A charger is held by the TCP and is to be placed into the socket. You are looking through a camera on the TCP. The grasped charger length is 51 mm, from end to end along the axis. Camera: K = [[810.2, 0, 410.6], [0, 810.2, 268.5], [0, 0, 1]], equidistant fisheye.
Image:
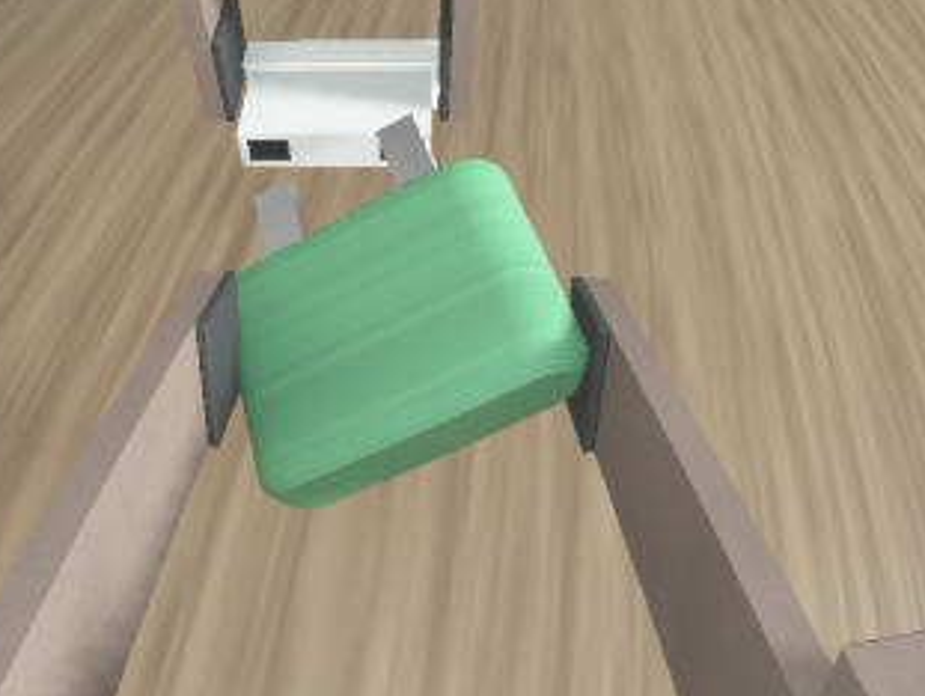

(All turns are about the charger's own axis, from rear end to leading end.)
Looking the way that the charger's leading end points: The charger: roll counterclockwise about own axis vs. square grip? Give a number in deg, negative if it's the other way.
24

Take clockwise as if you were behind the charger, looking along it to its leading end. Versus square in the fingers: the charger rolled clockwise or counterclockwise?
Counterclockwise

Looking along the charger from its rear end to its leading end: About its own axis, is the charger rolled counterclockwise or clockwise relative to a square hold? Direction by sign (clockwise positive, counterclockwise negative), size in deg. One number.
-24
